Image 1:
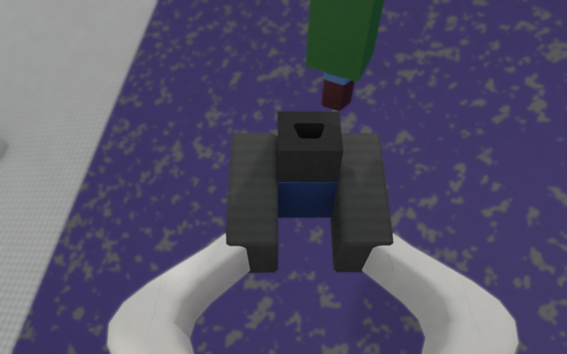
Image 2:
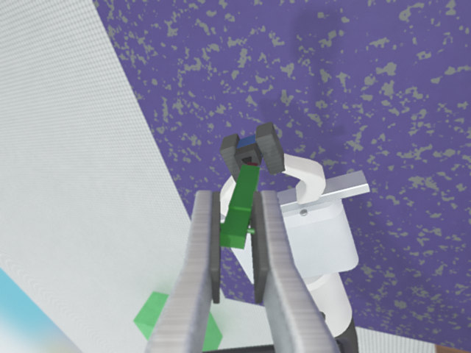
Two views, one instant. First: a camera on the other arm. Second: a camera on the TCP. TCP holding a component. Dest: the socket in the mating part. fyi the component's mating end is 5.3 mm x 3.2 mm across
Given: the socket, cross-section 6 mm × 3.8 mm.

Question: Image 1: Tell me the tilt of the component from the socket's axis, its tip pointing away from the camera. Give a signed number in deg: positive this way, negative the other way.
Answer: -3
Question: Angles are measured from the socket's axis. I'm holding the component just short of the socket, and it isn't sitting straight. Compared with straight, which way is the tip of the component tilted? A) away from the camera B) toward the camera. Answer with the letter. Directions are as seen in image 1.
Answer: B
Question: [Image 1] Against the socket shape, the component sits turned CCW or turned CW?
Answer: CW
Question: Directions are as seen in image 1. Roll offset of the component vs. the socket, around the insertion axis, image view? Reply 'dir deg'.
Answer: cw 25
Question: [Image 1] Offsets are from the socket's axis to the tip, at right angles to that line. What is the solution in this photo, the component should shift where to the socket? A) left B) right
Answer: A
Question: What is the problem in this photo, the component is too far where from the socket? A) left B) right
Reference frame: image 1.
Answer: B
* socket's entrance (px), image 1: [309, 130]
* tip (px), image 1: [333, 103]
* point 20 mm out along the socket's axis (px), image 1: [316, 41]
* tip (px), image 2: [252, 165]
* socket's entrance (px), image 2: [247, 160]
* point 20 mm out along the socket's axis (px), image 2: [242, 178]
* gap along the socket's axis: 7.3 mm
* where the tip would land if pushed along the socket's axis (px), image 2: [254, 158]
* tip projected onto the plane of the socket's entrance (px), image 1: [329, 131]
